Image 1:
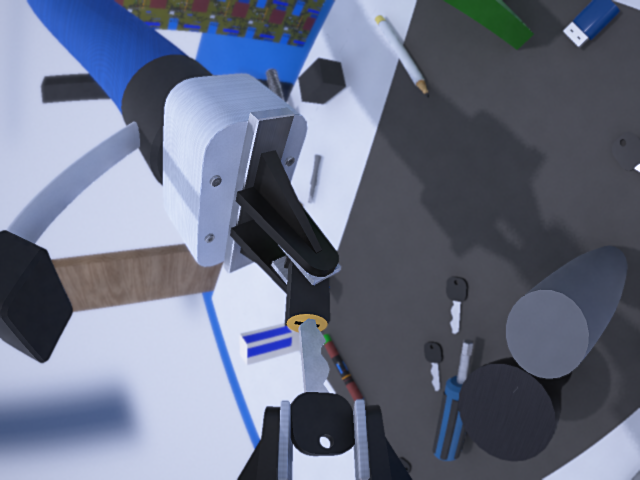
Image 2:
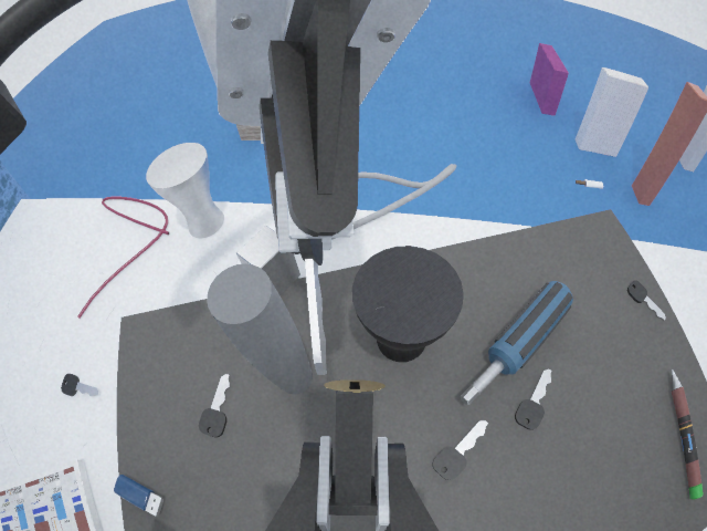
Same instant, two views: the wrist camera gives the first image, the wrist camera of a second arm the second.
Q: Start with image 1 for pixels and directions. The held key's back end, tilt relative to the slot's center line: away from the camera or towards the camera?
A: towards

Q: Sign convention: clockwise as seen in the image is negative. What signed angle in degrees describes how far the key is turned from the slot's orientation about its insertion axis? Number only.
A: -5

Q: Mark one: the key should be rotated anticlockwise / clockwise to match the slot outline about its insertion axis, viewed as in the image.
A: anticlockwise

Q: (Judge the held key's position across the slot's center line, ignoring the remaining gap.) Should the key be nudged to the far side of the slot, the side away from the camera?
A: Yes

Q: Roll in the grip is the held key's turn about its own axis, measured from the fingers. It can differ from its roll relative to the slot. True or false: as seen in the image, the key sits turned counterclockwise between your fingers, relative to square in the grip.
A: False

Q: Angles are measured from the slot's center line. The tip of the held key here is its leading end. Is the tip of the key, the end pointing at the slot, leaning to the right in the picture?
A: No

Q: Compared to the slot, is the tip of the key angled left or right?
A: Left.
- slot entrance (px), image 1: (307, 324)
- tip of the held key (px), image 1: (310, 320)
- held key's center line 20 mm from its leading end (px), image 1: (316, 374)
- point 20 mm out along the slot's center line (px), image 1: (306, 377)
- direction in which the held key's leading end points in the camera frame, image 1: [-0.11, -0.66, 0.74]
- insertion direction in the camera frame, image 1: [-0.01, -0.73, 0.69]
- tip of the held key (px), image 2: (322, 374)
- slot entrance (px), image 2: (354, 385)
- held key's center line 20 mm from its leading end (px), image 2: (314, 289)
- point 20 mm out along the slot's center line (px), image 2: (355, 300)
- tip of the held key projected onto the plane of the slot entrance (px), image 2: (322, 385)
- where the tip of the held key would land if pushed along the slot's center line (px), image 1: (310, 313)
